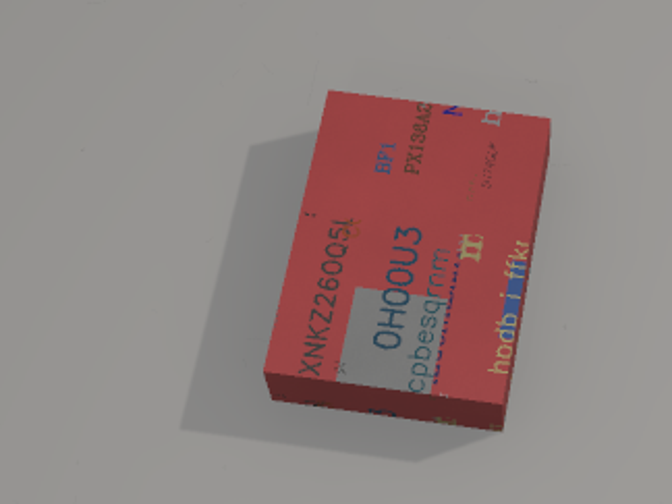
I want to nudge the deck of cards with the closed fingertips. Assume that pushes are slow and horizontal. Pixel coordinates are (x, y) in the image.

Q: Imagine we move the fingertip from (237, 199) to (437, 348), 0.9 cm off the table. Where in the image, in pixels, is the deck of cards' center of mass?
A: (413, 257)

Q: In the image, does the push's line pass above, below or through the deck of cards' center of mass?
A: Below it

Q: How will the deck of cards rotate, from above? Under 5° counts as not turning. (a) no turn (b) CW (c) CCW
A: c
